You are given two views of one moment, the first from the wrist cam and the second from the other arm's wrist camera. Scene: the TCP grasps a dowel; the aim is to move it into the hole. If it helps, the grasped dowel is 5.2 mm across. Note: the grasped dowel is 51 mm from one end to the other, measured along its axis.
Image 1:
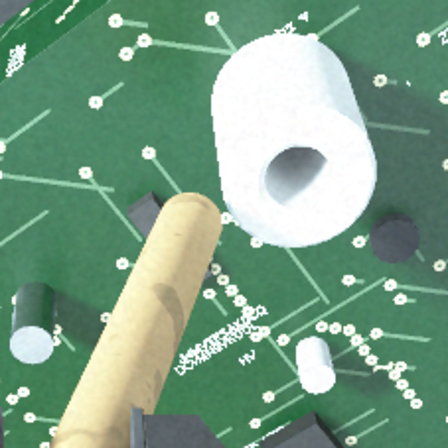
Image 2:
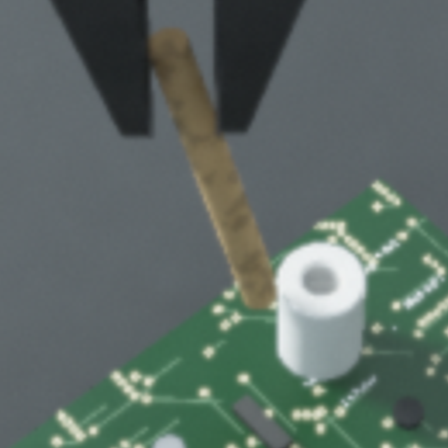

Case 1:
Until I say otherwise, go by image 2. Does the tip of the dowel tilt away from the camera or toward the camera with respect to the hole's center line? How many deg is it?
Toward, 2°
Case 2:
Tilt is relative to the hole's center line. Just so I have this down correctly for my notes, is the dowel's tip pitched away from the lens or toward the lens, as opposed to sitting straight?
Toward
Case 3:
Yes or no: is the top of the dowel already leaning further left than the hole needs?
yes
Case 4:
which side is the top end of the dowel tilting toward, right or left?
left
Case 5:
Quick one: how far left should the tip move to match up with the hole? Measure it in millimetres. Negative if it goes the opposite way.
-8.5
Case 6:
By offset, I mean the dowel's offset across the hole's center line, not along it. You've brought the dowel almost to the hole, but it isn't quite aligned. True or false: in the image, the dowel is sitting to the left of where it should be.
True
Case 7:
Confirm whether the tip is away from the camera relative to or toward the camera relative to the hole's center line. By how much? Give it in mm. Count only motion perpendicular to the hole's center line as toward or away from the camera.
Toward, 3.6 mm
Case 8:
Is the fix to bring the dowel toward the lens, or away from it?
Away from the lens, 3.6 mm.
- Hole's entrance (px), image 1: (299, 180)
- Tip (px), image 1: (190, 222)
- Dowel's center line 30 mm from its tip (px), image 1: (114, 401)
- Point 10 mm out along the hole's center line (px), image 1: (312, 236)
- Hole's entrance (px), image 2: (321, 278)
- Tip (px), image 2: (261, 294)
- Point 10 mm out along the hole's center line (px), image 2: (322, 237)
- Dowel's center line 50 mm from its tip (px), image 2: (168, 47)
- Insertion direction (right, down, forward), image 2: [-0.04, 0.66, 0.75]
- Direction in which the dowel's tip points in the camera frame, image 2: [0.17, 0.68, 0.71]
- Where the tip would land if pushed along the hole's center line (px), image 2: (261, 300)
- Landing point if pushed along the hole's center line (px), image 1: (189, 214)
